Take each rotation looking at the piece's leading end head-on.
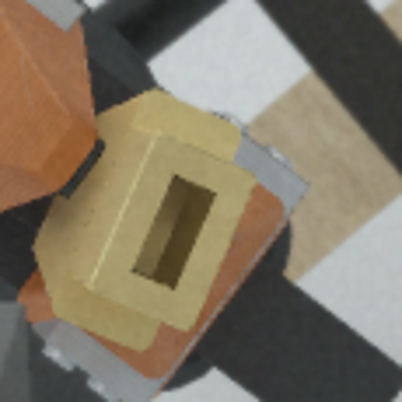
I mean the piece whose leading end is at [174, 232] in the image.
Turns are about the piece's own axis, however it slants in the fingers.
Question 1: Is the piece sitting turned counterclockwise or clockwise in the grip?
counterclockwise
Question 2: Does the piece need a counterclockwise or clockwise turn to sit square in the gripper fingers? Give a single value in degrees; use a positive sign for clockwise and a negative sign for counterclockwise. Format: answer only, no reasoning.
+13
